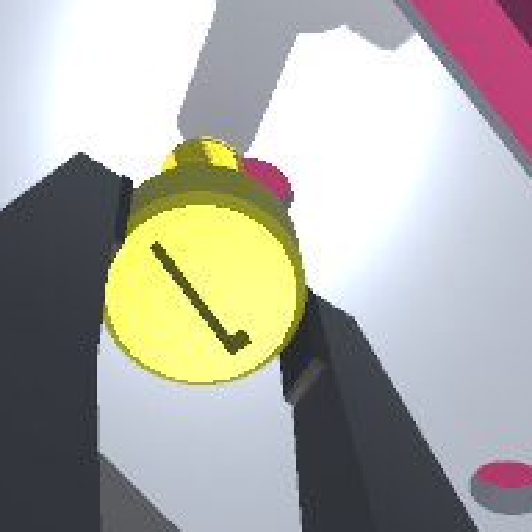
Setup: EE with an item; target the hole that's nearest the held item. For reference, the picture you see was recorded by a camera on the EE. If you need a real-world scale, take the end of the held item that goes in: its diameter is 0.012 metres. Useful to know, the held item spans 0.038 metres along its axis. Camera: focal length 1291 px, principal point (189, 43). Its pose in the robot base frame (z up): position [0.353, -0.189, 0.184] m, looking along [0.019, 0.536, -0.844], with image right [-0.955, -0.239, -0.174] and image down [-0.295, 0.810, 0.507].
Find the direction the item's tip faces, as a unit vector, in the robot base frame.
[0.08, 0.33, -0.94]

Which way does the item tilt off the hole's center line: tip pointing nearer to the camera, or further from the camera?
further

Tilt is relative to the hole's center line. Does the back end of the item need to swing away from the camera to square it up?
Yes

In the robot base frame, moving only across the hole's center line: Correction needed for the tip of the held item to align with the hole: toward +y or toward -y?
+y

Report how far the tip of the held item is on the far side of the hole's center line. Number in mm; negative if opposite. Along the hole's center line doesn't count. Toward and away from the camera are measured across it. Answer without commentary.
-4.7

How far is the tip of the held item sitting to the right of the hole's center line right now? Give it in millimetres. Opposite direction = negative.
-6.9

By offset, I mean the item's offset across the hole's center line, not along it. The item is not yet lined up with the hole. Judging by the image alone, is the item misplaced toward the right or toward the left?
Toward the left

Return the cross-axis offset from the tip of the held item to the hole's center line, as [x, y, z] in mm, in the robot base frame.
[-7.2, 4.3, 0.0]

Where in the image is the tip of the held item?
(202, 176)

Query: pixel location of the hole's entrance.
(250, 192)

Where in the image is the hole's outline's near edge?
(259, 158)

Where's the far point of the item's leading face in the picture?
(194, 215)

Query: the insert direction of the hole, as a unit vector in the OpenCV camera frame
[0.17, -0.51, 0.84]

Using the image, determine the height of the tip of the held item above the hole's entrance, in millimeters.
5.2

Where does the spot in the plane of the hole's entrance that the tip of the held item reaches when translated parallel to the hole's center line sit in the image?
(208, 154)

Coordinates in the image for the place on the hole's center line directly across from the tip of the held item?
(244, 215)
